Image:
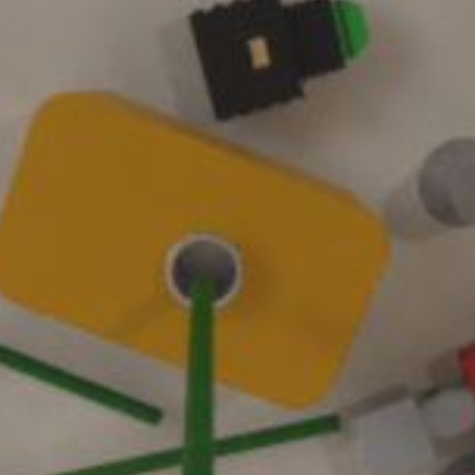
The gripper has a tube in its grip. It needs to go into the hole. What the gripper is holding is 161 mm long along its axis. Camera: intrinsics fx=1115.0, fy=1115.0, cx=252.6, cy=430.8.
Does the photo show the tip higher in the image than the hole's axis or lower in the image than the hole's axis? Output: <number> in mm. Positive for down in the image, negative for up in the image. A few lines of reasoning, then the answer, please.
Tip at [202, 287], hole at [203, 272]
Gap along the axis ≈ 8.6 mm
Pushed straight in, it lands at [203, 280]
Its miss has a component of 8.1 px down in the image
Scale that way ≈ 4.2 px/mm
Offset = 8.1 / 4.2 = 1.9 mm
Answer: 1.9

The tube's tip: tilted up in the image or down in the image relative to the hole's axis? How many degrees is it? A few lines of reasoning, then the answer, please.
Tip at [202, 287]
50 mm back along its center line: [200, 378]
If it were straight, that would be at [194, 336]
The difference has a component of 42.9 px down in the image
At about 5.16 px/mm, that's 42.9 / 5.16 = 8.3 mm
Its back end leans asin(8.3 / 50) = 10° that way, so its tip points up in the image
Answer: Up, 10°
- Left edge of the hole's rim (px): [172, 272]
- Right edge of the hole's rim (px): [235, 272]
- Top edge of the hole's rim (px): [203, 240]
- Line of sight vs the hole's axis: 10°
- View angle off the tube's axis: 20°
